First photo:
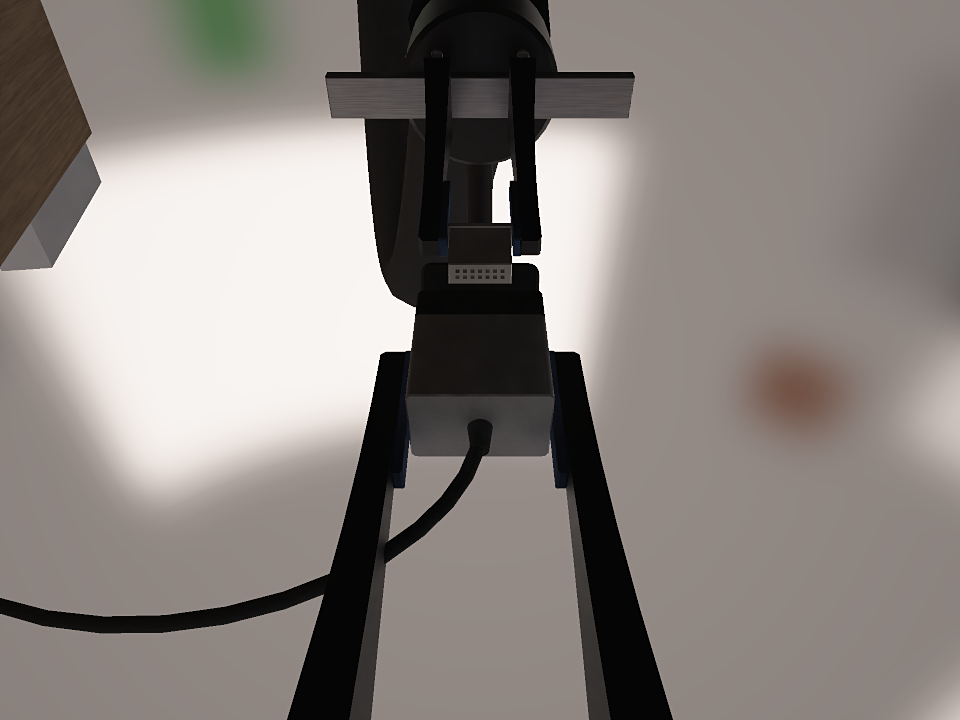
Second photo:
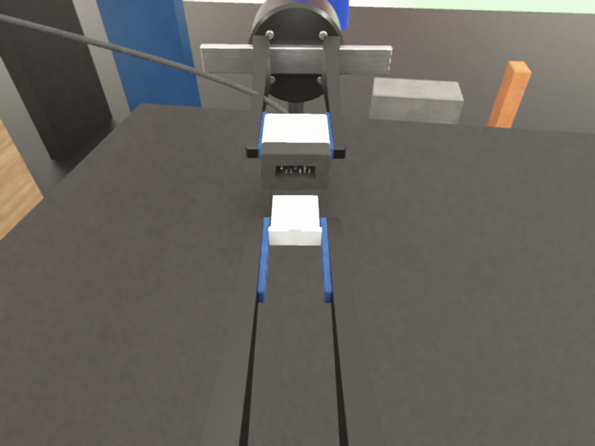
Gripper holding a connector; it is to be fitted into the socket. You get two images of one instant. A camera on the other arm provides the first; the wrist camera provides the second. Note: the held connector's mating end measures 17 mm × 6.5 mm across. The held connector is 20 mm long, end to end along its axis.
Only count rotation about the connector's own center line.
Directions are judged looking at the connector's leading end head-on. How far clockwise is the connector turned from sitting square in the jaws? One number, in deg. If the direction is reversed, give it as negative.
0
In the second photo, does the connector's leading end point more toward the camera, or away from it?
away
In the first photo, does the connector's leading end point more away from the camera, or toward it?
toward
